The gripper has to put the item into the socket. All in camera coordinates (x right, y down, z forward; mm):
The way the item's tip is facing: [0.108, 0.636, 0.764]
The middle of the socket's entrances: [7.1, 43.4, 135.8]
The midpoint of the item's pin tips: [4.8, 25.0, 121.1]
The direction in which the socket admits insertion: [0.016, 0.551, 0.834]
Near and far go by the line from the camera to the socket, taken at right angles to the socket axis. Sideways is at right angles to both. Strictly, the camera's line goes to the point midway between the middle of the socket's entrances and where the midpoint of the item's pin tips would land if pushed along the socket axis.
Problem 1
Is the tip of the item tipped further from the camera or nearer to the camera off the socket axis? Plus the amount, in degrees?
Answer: 6° nearer
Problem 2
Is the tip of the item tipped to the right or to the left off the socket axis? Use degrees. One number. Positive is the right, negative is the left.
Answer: +6
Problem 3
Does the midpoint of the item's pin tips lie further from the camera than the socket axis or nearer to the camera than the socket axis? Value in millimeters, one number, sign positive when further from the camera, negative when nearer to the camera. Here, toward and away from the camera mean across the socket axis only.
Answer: +7.1
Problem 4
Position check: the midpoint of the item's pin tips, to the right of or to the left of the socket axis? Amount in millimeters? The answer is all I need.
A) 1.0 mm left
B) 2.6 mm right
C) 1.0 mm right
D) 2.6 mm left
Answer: D
